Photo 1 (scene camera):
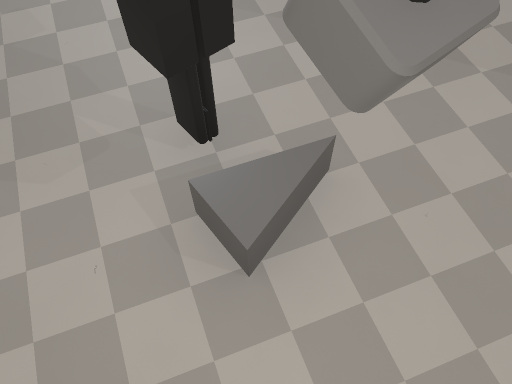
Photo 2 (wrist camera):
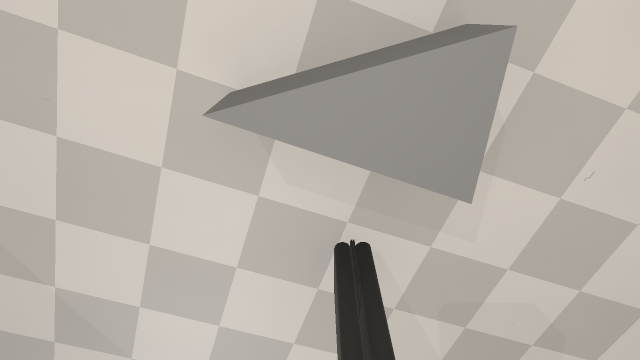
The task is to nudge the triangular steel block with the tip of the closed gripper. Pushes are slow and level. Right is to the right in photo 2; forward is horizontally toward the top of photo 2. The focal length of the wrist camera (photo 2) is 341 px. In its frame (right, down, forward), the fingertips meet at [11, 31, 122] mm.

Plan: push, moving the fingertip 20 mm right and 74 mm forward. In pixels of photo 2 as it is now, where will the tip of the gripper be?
[438, 43]

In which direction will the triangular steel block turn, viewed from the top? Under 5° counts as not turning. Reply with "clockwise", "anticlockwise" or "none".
anticlockwise
